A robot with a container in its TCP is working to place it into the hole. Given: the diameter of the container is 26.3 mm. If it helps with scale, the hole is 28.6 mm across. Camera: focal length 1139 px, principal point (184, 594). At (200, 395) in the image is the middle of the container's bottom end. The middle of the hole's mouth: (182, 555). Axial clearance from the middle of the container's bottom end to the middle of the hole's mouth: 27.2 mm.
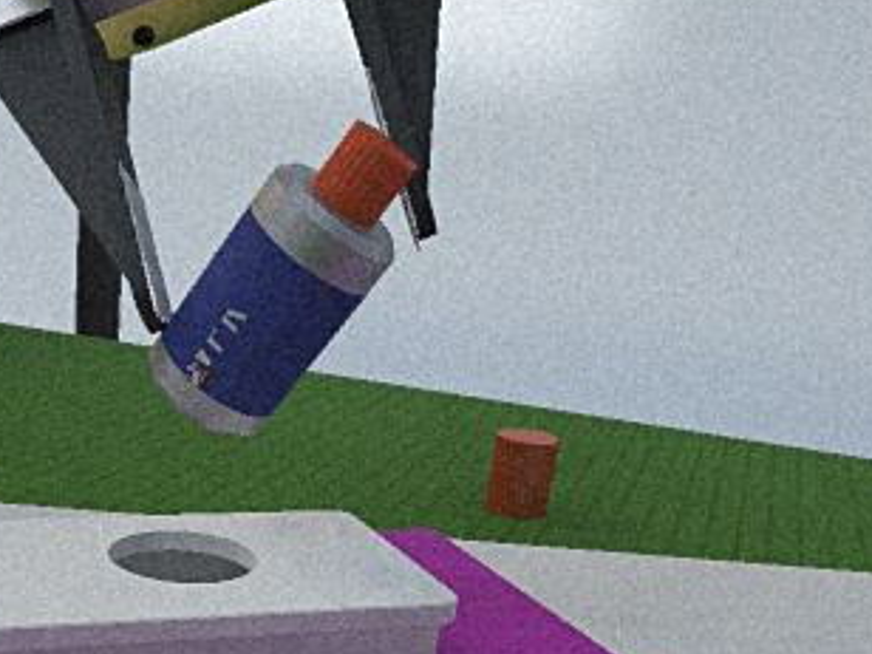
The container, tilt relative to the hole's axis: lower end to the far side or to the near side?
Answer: far side
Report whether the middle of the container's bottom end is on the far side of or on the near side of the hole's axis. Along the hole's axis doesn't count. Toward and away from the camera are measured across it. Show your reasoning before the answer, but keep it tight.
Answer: Lower end at (200, 395), hole at (182, 555)
Gap along the axis ≈ 27.2 mm
Pushed straight in, it lands at (190, 527)
Its miss has a component of 28.1 px to the far side
Scale that way ≈ 1.69 px/mm
Offset = 28.1 / 1.69 = 16.6 mm
Answer: far side
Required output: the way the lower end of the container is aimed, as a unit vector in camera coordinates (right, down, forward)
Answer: [-0.54, 0.65, 0.53]
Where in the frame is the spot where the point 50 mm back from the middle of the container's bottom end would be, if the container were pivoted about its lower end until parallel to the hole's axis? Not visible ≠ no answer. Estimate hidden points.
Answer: (220, 117)
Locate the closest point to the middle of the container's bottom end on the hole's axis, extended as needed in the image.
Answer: (192, 414)
